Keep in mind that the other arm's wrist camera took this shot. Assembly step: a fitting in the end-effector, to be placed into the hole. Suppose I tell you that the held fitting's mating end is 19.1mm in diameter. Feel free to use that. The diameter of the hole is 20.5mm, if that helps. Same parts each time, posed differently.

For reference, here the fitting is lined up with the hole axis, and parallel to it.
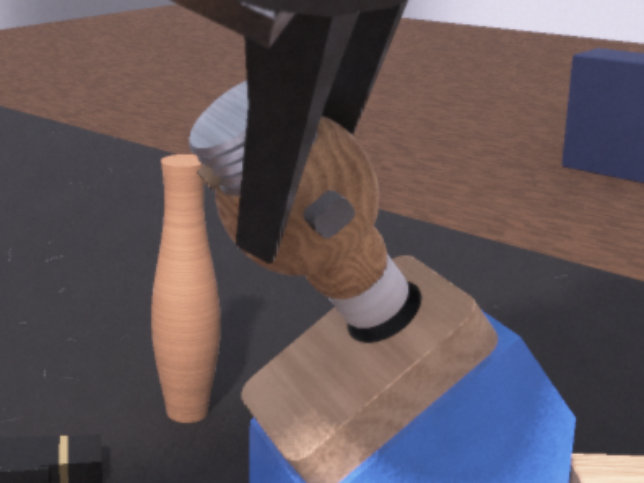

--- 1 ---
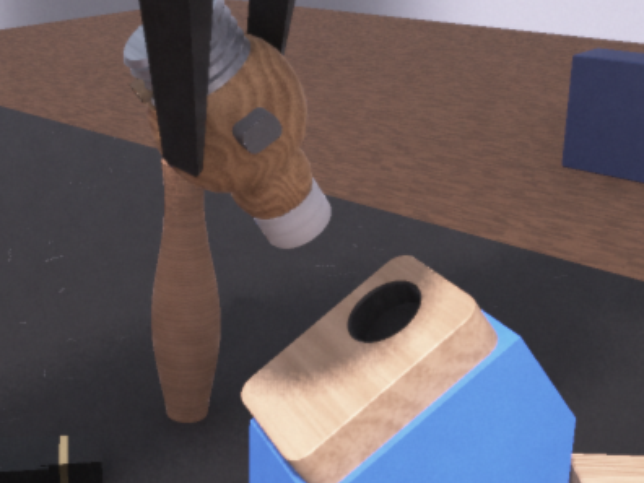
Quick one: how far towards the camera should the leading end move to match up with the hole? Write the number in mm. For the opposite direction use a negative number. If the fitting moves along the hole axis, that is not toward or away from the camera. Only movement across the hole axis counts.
15.7
